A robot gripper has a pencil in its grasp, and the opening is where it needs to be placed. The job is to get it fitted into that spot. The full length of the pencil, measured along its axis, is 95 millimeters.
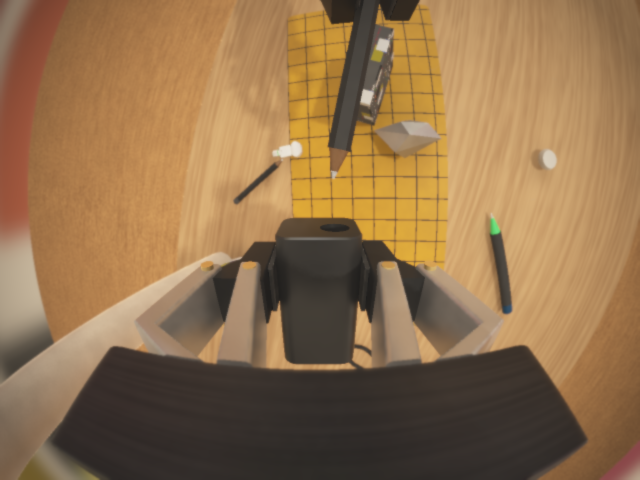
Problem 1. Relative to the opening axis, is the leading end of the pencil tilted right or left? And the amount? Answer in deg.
11° left
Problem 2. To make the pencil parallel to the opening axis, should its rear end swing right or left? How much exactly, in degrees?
11° left
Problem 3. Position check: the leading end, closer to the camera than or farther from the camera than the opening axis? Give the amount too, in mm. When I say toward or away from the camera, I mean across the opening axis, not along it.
7 mm farther
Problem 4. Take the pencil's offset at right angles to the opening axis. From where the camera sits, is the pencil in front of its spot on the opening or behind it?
behind
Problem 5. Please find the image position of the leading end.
(333, 178)
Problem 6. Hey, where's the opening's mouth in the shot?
(334, 227)
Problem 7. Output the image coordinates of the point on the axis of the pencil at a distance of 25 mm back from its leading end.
(345, 116)
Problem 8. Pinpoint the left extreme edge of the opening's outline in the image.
(319, 227)
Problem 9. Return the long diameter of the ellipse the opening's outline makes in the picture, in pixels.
30
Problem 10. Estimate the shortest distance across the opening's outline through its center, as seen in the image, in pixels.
8
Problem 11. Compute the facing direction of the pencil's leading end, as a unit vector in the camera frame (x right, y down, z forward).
[-0.19, 0.94, 0.30]
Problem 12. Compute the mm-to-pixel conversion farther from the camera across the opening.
0.7
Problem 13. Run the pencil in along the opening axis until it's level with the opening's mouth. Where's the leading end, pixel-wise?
(332, 222)
